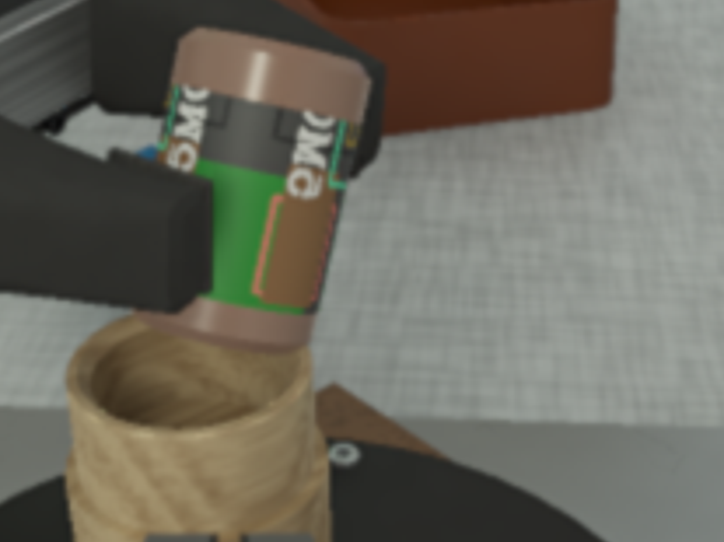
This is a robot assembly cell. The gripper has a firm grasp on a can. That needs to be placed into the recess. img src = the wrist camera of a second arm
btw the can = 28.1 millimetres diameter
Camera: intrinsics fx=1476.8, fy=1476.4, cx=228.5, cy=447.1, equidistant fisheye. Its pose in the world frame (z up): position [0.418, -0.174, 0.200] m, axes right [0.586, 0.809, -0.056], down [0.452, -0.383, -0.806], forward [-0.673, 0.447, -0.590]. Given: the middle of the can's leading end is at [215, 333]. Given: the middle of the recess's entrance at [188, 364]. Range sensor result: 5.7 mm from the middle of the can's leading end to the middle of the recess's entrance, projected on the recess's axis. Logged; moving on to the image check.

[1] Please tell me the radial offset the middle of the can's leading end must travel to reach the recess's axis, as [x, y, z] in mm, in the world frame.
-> [-3.3, -3.2, 0.0]
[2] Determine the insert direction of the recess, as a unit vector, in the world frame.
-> [0.00, 0.00, -1.00]
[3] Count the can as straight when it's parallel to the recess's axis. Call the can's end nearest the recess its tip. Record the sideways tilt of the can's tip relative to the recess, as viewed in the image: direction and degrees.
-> Left, 16°
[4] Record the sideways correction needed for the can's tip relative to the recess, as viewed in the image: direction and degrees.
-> Right, 16°
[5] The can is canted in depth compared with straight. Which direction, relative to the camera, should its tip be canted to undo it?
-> Away from the camera
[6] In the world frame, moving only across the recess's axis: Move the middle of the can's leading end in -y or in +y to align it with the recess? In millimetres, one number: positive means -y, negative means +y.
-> 3.2
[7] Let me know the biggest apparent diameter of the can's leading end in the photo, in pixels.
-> 163 px
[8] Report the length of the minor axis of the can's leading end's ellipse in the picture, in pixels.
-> 24 px
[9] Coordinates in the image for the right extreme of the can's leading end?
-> [295, 349]
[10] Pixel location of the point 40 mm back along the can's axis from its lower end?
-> [274, 66]
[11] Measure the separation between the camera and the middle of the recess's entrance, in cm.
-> 22.1 cm
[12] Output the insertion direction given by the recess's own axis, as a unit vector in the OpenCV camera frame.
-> [0.06, 0.81, 0.59]
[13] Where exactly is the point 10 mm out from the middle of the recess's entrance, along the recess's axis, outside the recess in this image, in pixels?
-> [183, 306]
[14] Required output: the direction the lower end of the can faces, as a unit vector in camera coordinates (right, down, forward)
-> [-0.21, 0.95, 0.22]
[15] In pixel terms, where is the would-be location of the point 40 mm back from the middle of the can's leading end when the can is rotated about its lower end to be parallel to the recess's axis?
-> [197, 80]
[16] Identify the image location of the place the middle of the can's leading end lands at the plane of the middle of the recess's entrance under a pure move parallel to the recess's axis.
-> [218, 365]
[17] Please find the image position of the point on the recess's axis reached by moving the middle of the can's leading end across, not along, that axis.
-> [185, 331]
